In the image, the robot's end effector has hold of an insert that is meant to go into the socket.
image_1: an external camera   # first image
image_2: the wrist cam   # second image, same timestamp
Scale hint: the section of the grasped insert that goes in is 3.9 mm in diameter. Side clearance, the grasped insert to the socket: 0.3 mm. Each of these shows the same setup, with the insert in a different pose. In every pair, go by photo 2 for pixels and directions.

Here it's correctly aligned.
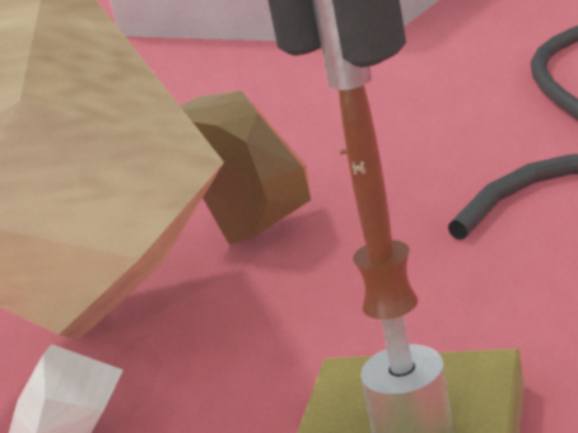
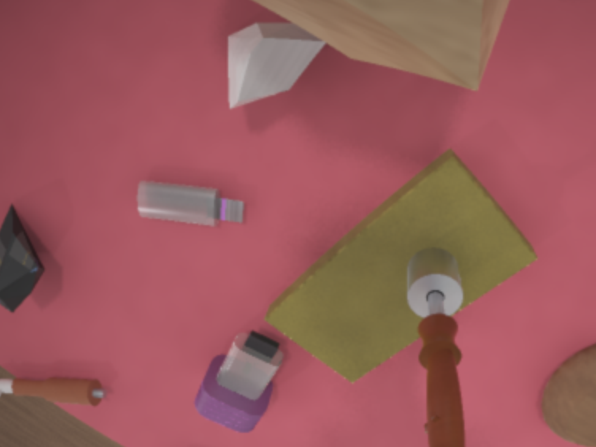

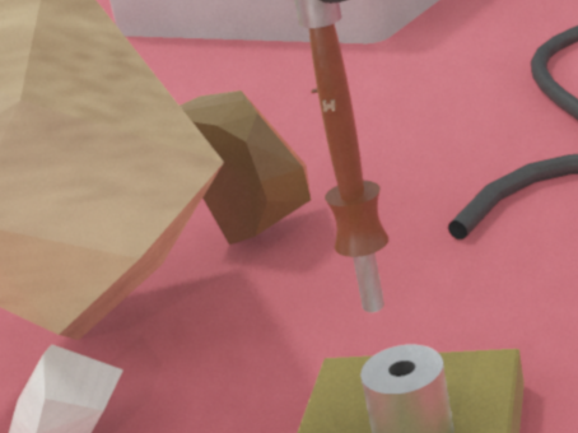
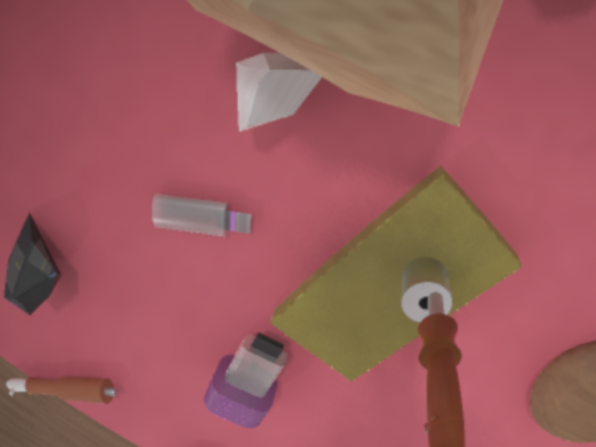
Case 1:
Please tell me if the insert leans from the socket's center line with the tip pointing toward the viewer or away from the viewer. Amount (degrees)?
0°
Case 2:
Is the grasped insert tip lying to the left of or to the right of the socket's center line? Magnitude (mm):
2.4 mm right
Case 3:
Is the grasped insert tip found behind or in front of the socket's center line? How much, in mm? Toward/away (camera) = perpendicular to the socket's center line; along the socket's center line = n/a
7.7 mm in front
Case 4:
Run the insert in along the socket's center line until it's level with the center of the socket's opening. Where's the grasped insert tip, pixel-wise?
(433, 279)

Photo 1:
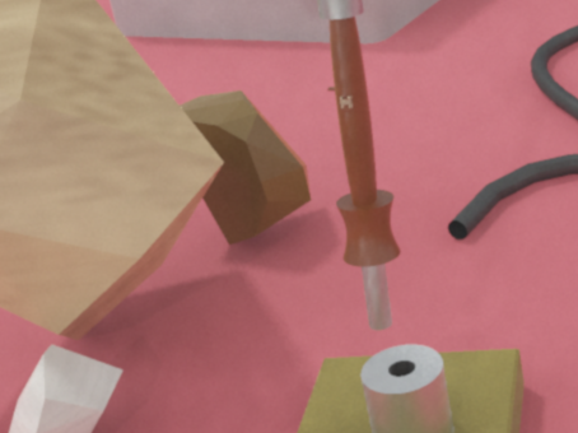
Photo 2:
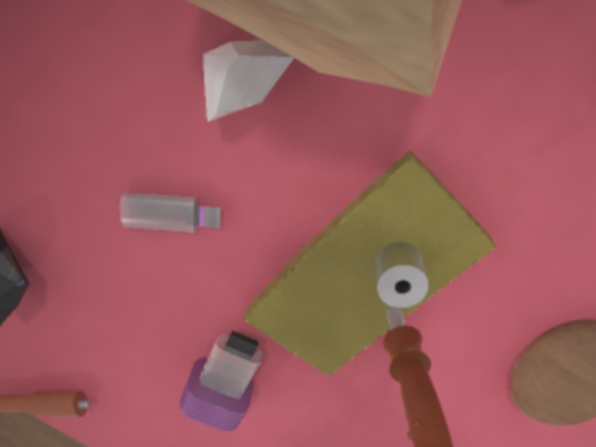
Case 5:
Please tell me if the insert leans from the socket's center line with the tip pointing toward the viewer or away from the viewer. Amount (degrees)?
2° away
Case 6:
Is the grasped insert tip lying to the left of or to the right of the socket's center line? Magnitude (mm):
3.2 mm left
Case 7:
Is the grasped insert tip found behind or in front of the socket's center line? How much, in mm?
0.5 mm behind
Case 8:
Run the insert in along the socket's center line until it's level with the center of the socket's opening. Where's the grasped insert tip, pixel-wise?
(391, 290)

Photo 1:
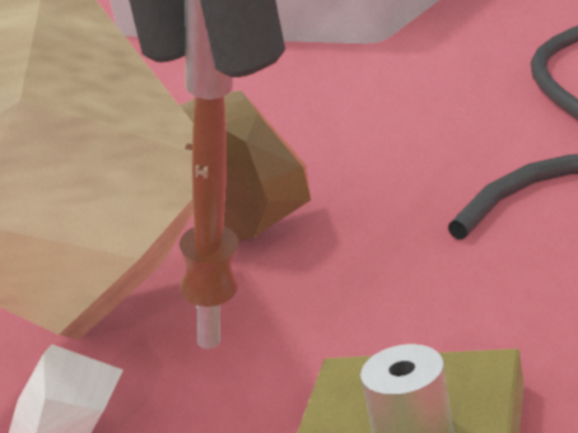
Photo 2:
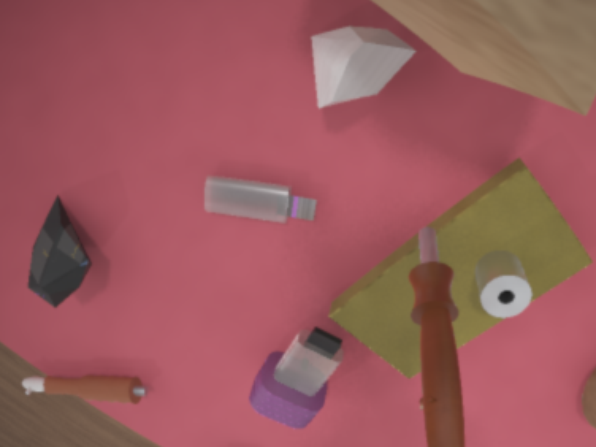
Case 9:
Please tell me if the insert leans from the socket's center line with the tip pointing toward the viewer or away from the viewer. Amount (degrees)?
19° toward
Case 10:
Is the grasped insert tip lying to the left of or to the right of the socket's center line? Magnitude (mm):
15.7 mm left
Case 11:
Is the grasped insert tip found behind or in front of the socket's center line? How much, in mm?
28.6 mm in front
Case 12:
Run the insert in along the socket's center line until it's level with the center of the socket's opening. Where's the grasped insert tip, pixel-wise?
(425, 217)

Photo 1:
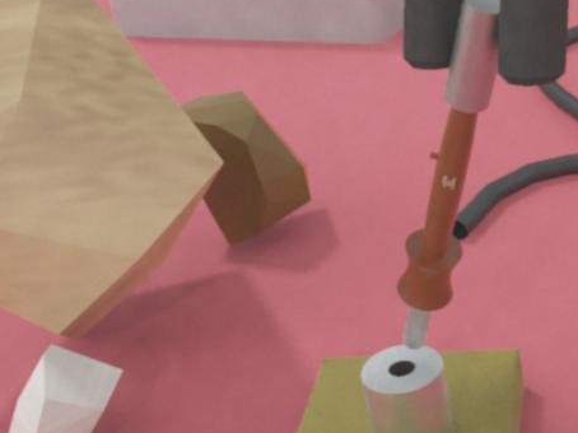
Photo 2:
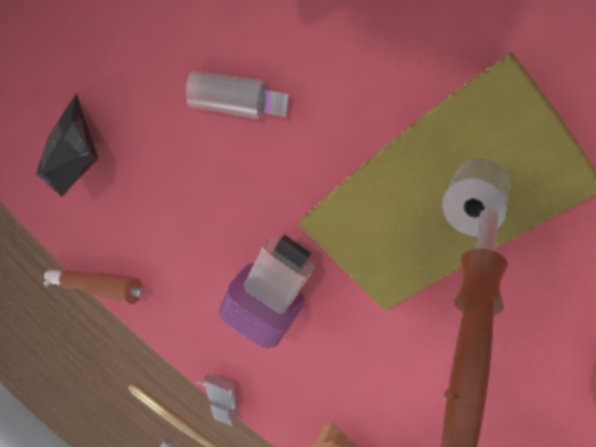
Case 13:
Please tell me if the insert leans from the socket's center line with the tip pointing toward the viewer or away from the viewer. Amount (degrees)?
22° toward
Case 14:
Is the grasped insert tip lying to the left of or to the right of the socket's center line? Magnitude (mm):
3.6 mm right
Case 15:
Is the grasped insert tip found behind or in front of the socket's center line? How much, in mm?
1.1 mm in front
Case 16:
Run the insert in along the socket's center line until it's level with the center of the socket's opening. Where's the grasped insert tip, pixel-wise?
(491, 208)
